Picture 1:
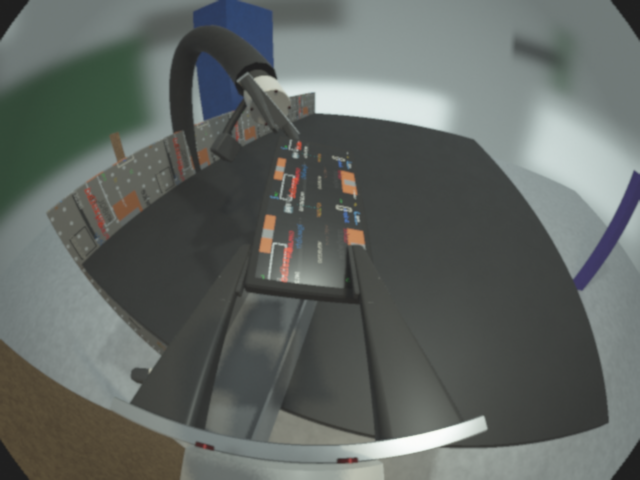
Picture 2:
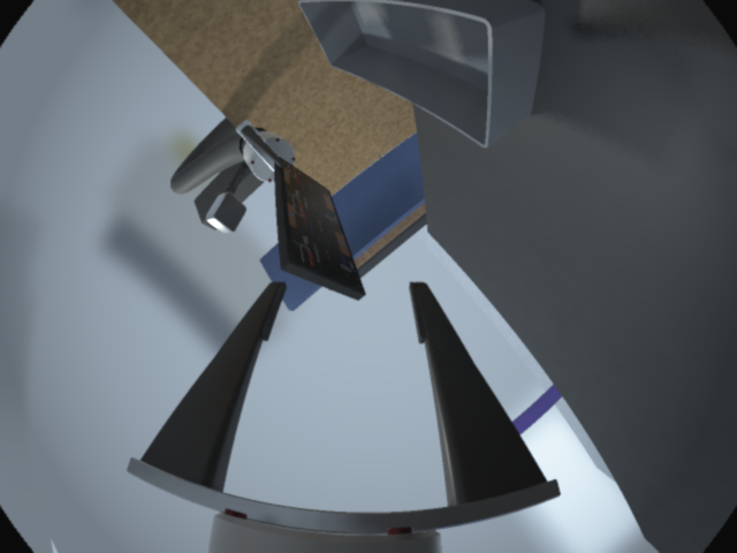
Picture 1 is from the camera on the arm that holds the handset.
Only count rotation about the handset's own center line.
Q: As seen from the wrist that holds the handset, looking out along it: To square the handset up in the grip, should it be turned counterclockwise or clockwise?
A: counterclockwise
